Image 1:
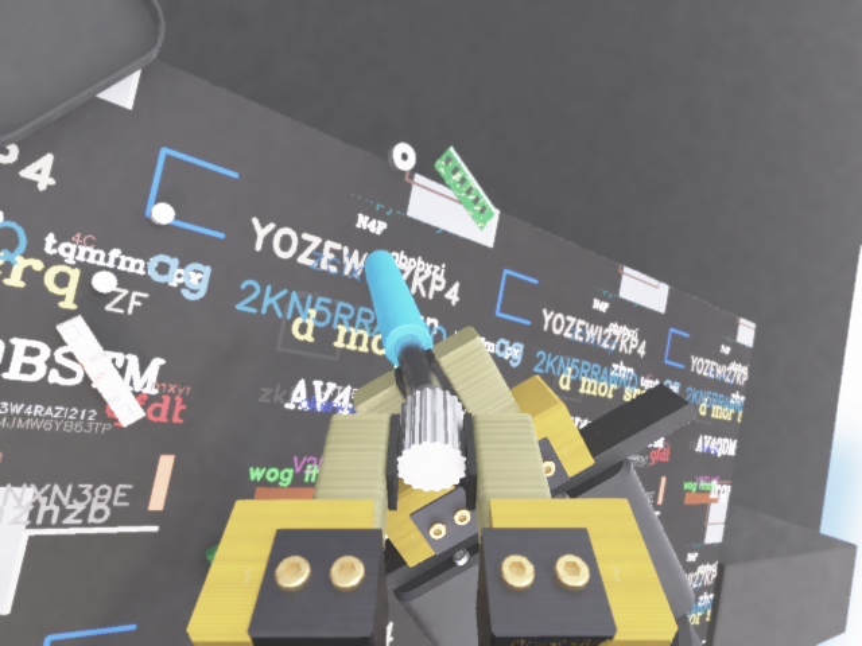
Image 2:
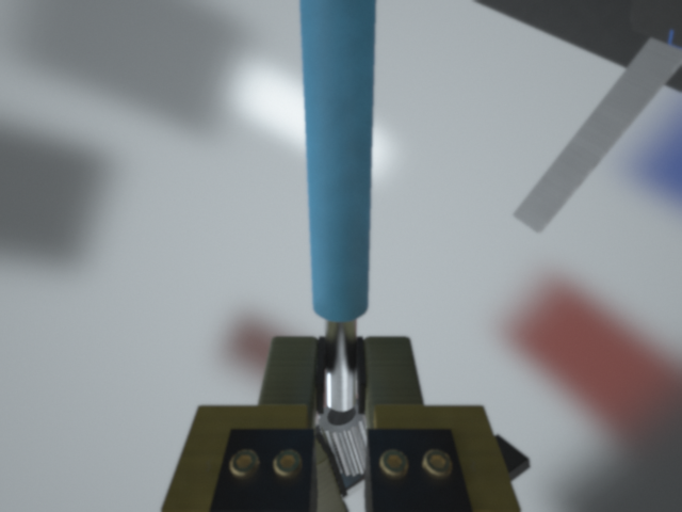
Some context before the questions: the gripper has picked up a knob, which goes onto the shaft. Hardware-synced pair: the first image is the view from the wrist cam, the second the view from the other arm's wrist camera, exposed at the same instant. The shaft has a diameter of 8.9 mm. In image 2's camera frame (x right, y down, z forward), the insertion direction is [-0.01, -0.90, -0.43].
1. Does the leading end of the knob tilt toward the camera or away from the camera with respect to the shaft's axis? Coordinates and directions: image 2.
Away
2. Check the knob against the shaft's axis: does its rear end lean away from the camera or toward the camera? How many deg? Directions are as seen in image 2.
Toward, 5 degrees
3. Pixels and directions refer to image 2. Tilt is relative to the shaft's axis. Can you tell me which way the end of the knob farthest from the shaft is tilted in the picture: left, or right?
Right
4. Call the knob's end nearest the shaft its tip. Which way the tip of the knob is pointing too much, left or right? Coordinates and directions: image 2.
It points too much to the left.
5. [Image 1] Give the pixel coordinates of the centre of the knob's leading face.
(431,412)
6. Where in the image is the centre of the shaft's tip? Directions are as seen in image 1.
(427,399)
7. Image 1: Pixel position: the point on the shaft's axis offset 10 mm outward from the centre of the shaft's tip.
(434,421)
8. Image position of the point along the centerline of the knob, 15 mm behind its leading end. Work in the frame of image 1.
(431,459)
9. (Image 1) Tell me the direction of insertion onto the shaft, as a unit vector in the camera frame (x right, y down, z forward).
[-0.18, -0.36, 0.92]
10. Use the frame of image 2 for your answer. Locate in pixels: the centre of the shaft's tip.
(341,399)
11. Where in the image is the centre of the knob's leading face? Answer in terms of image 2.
(341,414)
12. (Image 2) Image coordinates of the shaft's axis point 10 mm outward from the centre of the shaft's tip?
(341,423)
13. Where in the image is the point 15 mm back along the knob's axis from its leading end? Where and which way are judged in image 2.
(353,450)
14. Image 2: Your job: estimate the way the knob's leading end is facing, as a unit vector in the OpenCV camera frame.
[-0.25, -0.90, -0.35]
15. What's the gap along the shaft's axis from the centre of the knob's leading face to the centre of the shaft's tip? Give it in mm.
6.0 mm
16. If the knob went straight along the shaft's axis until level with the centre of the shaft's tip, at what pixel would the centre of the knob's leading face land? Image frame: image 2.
(341,399)
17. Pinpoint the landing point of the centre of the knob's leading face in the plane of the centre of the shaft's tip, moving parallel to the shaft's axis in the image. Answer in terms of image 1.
(427,399)
